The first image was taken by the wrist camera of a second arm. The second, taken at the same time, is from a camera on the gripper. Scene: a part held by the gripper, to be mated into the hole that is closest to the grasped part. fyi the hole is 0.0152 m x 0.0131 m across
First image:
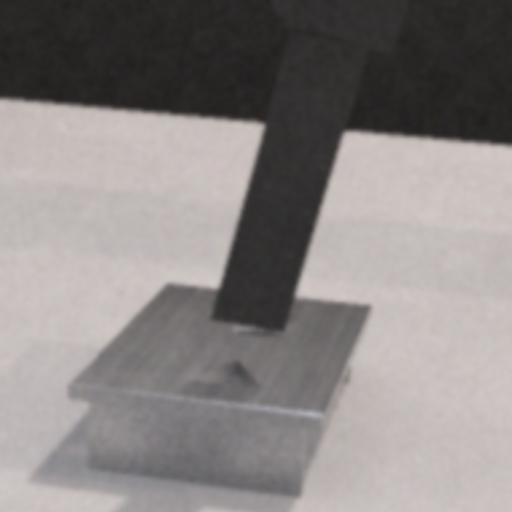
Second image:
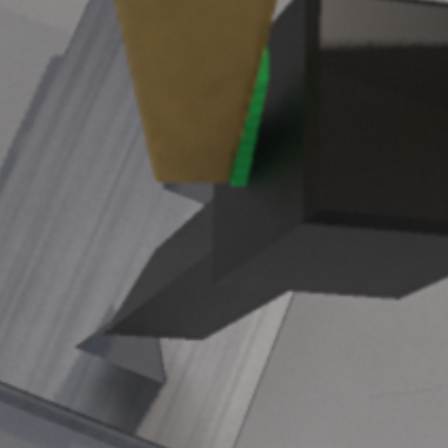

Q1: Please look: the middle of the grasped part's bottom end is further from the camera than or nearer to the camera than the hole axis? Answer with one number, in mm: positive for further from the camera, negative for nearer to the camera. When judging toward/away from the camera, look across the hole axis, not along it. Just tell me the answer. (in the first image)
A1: 1.3

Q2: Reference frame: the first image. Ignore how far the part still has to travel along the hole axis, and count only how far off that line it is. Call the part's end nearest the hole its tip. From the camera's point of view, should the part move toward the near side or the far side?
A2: Toward the near side.

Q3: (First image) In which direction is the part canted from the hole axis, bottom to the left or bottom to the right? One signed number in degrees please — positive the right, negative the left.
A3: -12

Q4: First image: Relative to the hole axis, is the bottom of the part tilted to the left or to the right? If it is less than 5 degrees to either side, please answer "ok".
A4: Left

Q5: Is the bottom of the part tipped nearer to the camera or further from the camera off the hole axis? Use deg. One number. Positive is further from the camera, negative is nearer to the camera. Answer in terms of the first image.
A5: 7

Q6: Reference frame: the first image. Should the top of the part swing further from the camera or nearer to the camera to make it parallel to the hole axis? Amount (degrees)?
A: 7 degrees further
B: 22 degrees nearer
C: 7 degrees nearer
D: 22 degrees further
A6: A

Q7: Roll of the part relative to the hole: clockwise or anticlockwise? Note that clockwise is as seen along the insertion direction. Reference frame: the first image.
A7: Anticlockwise

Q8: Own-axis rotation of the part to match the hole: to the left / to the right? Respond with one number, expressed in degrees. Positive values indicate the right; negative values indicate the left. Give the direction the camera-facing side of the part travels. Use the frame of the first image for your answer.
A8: -22
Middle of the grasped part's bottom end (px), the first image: [243, 316]
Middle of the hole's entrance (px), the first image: [228, 375]
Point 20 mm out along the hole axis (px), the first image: [233, 275]
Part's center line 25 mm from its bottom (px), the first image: [278, 198]
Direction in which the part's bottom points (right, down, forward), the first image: [-0.26, 0.92, 0.31]
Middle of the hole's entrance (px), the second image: [130, 340]
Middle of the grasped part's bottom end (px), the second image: [153, 308]
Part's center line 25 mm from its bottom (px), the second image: [204, 270]
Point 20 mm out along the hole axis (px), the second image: [139, 292]
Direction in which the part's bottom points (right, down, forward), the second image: [-0.23, 0.07, 0.97]
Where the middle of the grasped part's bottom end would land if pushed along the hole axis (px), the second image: [147, 335]
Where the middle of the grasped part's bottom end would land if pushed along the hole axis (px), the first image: [241, 373]
